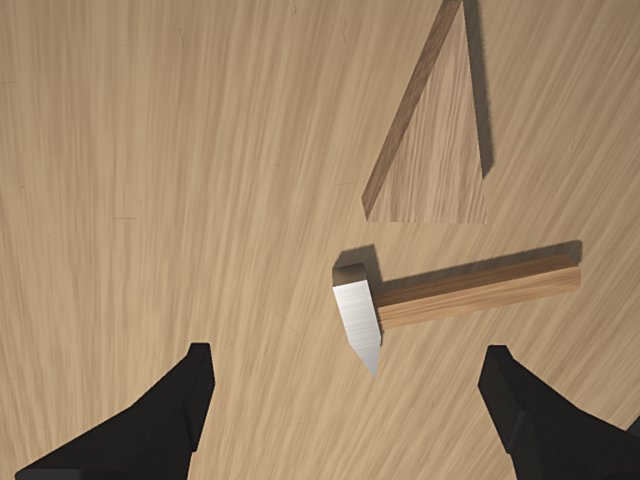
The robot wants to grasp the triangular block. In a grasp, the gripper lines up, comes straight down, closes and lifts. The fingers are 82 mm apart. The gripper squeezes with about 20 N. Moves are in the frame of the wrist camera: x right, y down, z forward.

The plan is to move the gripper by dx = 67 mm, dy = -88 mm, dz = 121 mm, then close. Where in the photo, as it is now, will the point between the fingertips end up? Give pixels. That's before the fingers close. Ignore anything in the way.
[446, 156]

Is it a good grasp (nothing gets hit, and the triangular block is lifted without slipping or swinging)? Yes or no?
Yes

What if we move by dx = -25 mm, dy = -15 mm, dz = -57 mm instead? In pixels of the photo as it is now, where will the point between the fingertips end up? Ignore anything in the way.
[221, 374]

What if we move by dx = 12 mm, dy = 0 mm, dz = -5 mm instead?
[391, 369]
